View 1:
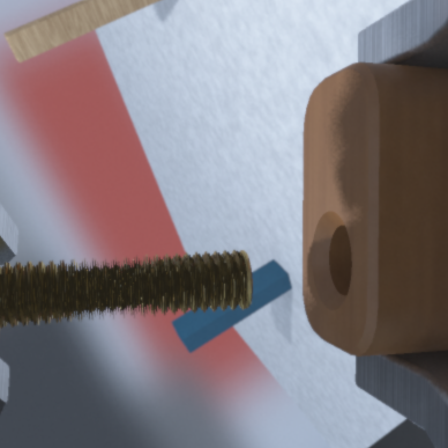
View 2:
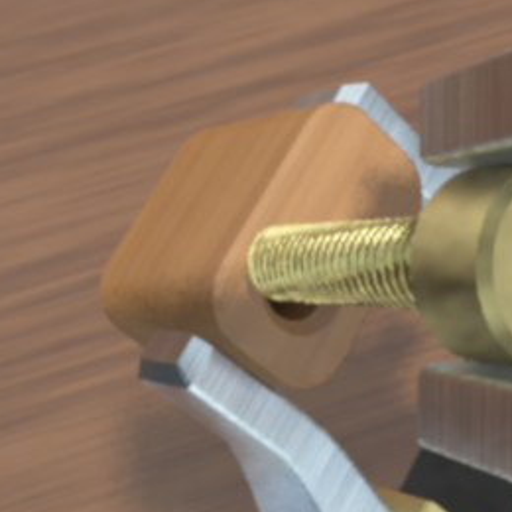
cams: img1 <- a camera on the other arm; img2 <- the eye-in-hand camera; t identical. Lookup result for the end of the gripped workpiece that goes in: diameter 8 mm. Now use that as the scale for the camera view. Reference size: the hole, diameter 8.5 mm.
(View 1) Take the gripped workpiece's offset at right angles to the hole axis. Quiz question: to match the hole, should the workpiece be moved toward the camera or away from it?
Toward it
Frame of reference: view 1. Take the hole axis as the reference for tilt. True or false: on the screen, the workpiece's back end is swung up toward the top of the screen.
False
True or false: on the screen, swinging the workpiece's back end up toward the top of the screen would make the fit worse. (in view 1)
False
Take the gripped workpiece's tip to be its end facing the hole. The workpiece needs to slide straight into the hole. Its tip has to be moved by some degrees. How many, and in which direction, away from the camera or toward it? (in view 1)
3 degrees, away from the camera.
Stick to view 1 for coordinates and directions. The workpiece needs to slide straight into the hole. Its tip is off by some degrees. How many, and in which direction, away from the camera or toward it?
3 degrees, toward the camera.
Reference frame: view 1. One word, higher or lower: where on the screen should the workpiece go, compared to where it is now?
higher
